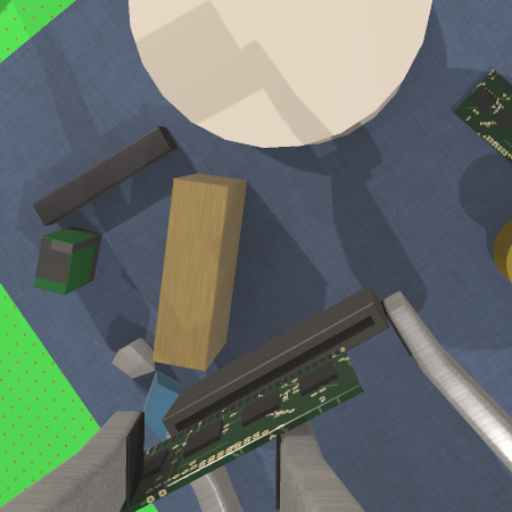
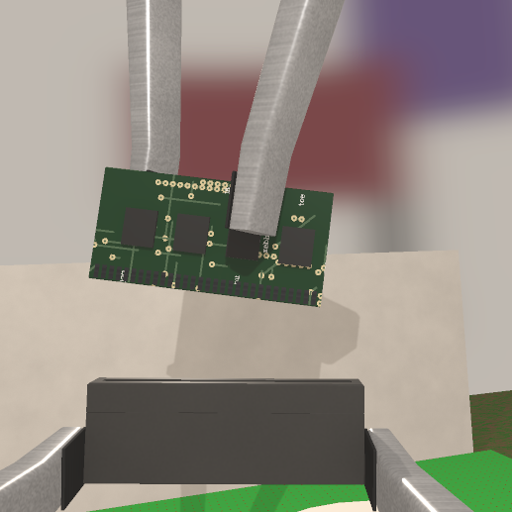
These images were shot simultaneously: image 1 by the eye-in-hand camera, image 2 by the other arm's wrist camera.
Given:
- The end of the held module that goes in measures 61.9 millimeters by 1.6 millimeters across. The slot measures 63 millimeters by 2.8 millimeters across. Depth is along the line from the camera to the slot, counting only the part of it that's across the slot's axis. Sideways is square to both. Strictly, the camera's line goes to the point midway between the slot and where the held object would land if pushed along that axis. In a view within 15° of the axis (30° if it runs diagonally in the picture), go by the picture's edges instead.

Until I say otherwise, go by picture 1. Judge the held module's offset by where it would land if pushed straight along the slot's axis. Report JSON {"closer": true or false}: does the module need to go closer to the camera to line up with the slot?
{"closer": true}
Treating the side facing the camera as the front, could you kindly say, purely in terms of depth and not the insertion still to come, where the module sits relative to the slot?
Behind it
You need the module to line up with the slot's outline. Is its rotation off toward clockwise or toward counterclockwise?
It's off toward clockwise.
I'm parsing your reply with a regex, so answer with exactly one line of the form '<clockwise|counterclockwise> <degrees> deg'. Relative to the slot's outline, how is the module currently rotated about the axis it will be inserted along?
clockwise 3.0 deg
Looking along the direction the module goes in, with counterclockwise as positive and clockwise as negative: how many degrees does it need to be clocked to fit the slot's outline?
3.0°
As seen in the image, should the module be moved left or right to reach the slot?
Right
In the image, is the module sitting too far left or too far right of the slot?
Left
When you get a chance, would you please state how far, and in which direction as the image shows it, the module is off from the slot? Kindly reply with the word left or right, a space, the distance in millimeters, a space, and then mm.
left 6.8 mm
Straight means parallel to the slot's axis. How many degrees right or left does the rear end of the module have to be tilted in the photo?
4.7° left.
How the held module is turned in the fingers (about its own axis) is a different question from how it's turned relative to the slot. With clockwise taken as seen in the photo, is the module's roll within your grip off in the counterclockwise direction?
Yes
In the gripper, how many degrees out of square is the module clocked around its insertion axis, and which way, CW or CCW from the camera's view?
28.5° CCW
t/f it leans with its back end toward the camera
true
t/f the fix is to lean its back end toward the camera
false
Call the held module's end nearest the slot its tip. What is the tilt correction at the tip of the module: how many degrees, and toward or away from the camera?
4.7° toward the camera
